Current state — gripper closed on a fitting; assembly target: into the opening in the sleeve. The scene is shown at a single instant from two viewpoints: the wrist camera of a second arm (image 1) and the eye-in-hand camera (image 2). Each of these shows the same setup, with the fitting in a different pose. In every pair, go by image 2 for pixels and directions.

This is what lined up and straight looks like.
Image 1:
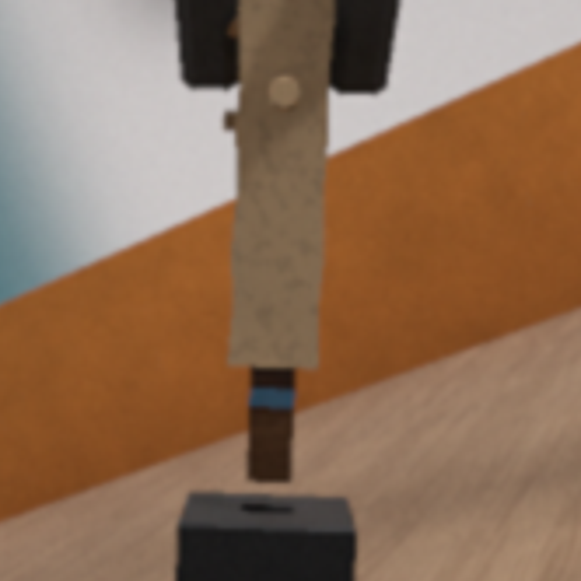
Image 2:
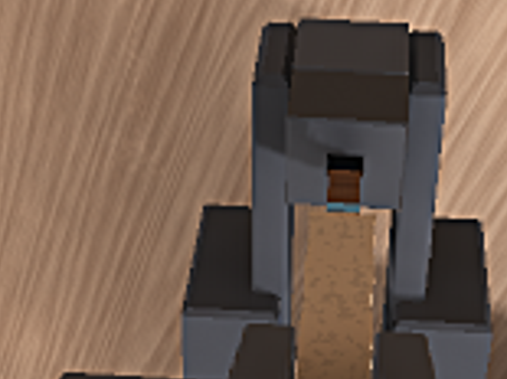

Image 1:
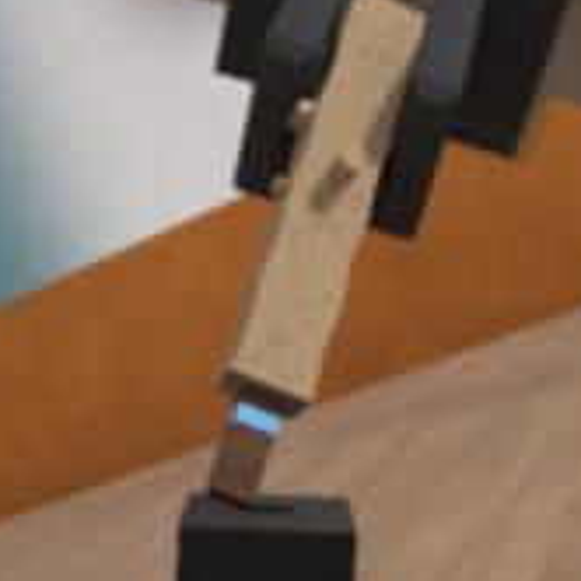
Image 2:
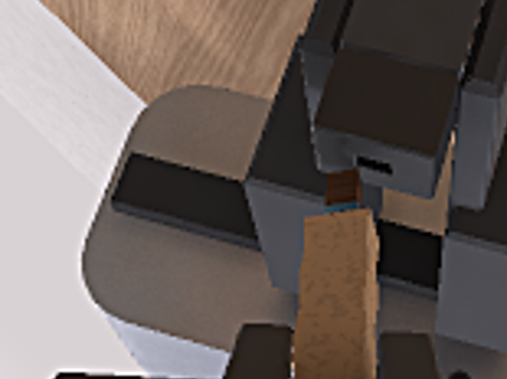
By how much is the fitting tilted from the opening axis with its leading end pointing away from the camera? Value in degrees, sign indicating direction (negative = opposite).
33.2

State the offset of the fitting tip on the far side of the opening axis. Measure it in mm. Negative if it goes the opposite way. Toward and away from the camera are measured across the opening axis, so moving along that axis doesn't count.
4.2

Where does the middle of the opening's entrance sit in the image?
(373, 165)

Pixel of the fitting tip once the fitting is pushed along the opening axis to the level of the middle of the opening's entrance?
(348, 168)

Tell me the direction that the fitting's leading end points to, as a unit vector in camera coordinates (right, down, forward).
[0.05, -0.61, 0.79]
